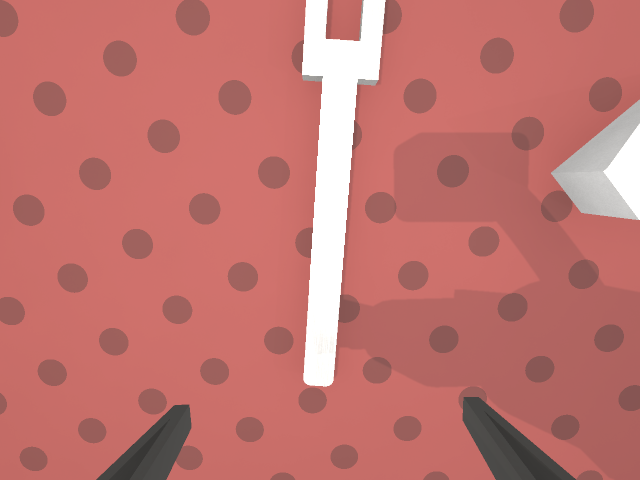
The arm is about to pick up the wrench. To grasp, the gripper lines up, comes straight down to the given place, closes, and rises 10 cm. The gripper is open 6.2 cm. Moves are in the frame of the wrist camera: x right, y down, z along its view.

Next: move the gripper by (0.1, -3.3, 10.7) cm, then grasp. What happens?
It's held firmly, and lifts cleanly.

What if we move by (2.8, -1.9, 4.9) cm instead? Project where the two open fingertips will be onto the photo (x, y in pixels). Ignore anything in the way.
(314, 297) and (484, 292)

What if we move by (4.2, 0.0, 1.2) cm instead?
(368, 393) and (606, 387)

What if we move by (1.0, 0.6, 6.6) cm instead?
(272, 350) and (422, 346)

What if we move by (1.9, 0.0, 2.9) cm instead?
(285, 369) and (485, 363)

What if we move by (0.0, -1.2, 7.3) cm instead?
(251, 304) and (395, 299)

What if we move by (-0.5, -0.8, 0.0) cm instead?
(169, 378) and (441, 371)
